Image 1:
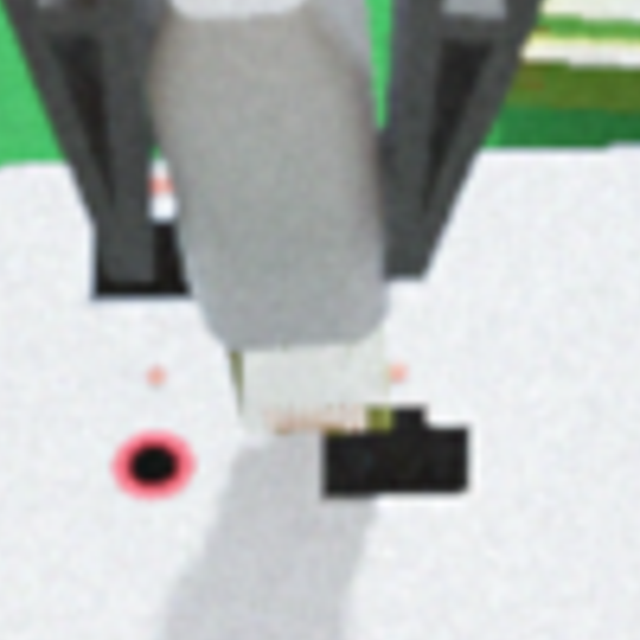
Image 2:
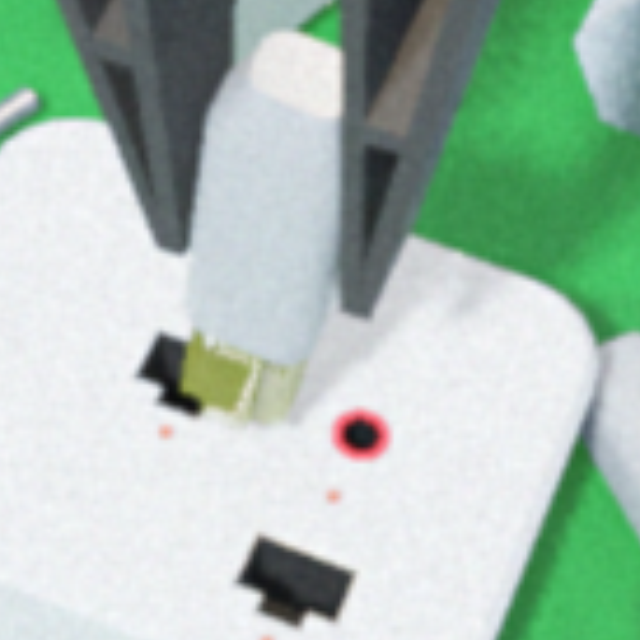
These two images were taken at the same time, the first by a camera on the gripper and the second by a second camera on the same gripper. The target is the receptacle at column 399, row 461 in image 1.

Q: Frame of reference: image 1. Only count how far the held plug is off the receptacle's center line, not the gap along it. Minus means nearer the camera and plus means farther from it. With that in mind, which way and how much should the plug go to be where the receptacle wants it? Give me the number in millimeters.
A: -3.0 mm
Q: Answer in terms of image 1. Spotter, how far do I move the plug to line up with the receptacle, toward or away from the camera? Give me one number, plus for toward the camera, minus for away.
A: +3.0 mm
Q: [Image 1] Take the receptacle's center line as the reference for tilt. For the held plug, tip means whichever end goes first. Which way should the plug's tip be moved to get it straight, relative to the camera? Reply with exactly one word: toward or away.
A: toward
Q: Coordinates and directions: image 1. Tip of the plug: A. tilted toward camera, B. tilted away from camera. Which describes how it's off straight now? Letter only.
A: B
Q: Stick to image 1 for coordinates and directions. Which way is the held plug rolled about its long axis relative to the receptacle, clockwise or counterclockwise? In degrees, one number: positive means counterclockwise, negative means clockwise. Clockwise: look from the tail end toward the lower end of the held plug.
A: 0.0
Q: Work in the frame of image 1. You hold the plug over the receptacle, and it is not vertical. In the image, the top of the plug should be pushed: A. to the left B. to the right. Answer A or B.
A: B
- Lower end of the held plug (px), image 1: [316, 398]
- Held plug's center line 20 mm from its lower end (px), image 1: [289, 245]
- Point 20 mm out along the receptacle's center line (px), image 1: [399, 310]
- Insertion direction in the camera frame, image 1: [0.05, 0.37, 0.93]
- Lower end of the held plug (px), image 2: [241, 388]
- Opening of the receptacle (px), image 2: [195, 372]
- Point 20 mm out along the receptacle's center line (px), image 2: [199, 262]
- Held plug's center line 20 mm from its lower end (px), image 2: [264, 276]
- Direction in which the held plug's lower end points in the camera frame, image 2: [-0.13, 0.35, 0.93]
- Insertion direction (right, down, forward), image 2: [-0.06, 0.35, 0.93]
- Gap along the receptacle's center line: 0.50 cm
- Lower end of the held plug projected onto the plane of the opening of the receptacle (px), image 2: [240, 412]
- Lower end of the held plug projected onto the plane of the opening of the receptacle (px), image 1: [318, 433]
